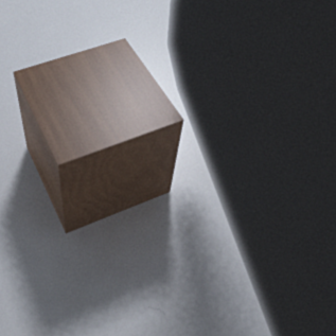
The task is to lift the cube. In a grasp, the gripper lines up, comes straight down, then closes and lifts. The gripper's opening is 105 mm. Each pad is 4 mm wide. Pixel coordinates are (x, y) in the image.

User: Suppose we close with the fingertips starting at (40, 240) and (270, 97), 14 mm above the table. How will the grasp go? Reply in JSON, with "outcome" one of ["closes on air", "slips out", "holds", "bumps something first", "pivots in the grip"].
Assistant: {"outcome": "slips out"}
